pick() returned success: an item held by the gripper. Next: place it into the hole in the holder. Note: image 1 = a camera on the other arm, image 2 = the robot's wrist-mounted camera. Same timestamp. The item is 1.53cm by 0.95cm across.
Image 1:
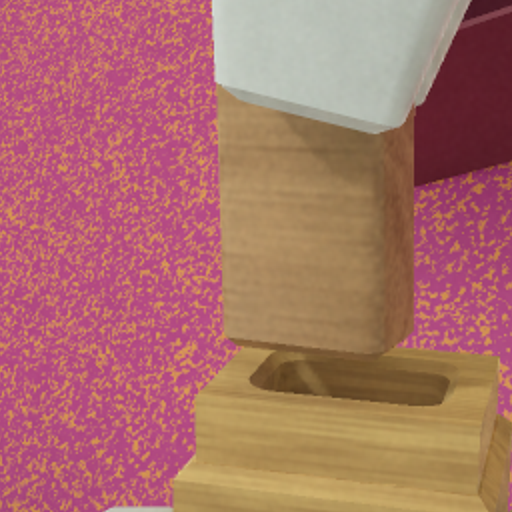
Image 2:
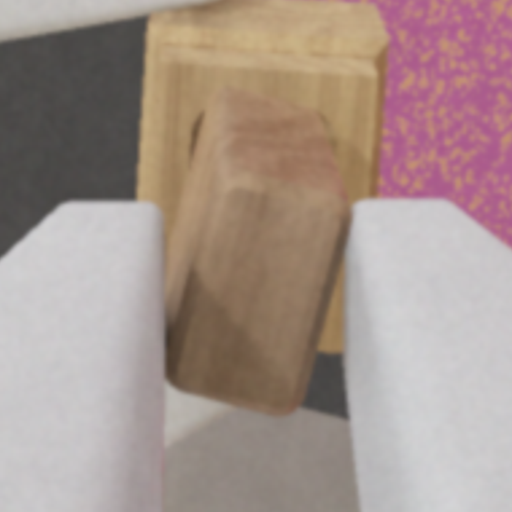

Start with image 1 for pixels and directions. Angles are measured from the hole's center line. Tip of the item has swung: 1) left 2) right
2
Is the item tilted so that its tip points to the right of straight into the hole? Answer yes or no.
yes
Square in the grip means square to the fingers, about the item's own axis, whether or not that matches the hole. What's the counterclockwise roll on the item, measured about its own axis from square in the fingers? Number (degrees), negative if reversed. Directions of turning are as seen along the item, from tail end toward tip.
-16
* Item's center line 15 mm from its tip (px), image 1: (316, 173)
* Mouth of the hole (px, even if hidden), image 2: (259, 208)
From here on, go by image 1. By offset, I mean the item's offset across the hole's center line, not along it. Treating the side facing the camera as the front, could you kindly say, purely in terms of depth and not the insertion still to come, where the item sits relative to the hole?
In front of it
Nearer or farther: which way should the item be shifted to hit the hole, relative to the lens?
Farther
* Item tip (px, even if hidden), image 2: (245, 183)
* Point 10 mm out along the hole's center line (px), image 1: (359, 266)
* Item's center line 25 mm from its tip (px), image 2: (257, 289)
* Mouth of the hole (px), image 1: (356, 375)
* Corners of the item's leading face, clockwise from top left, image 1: (231, 344), (271, 324), (406, 338), (373, 362)
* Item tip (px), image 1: (319, 341)
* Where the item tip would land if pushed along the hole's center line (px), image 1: (318, 376)
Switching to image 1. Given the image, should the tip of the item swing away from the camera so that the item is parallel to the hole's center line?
Yes
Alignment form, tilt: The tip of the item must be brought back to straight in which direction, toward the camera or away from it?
The tip must be brought back 2° away from the camera.
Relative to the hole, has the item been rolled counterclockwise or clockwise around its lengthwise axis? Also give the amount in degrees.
Clockwise, 12°
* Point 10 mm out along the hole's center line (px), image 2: (259, 252)
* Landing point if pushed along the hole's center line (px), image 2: (245, 171)
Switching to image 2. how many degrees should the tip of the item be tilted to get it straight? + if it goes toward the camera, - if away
+2°
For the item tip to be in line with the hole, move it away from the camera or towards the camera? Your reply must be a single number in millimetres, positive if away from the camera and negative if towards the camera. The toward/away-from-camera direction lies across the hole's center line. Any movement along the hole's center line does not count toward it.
3.3
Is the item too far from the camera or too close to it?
Too close to the camera, by 3.3 mm.
